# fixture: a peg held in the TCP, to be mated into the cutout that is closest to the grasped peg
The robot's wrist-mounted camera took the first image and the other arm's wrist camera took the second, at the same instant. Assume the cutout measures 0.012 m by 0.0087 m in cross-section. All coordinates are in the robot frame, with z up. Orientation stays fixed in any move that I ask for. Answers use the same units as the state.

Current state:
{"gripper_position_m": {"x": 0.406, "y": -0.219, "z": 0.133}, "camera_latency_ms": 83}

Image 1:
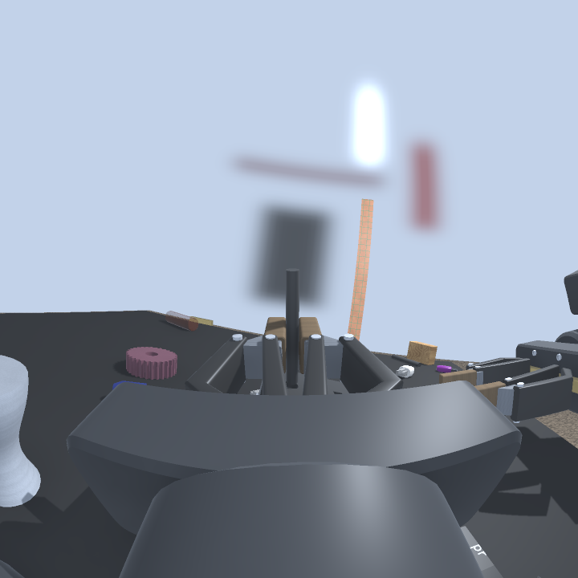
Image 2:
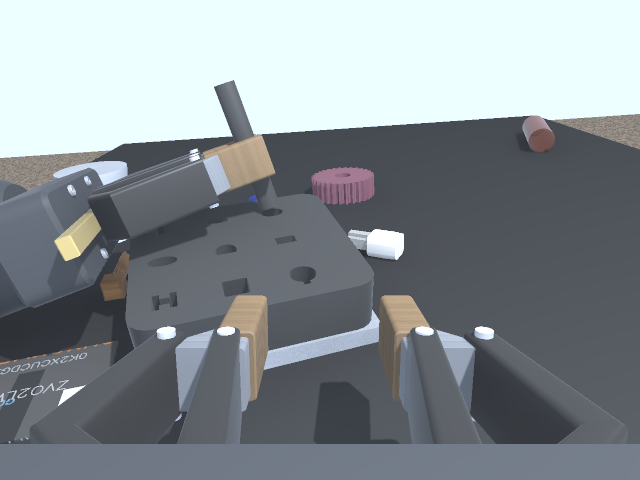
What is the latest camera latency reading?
83 ms
